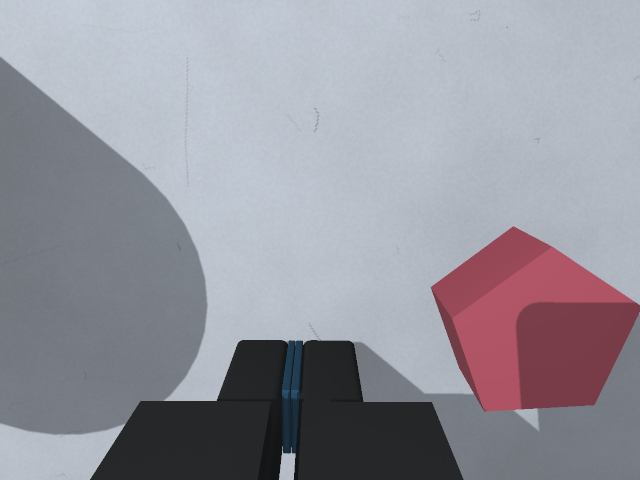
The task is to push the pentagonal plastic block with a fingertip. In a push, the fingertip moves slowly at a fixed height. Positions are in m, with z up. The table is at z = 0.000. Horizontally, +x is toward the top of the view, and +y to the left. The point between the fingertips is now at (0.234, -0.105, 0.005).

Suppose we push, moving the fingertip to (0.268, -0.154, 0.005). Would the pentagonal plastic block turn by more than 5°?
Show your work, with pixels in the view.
The push goes from (296, 366) to (503, 238).
In the view, it goes mostly right.
The center of mass is at (525, 321). Projected to the push's height, it's at (517, 314).
The push's line passes above the center of mass.
Pushing right, above the center of mass, turns it clockwise.
Answer: Yes

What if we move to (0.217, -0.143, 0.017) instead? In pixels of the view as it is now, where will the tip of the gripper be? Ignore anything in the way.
(453, 458)

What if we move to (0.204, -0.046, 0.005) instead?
(82, 466)

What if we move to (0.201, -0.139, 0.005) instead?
(421, 472)

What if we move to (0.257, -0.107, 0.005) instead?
(304, 282)
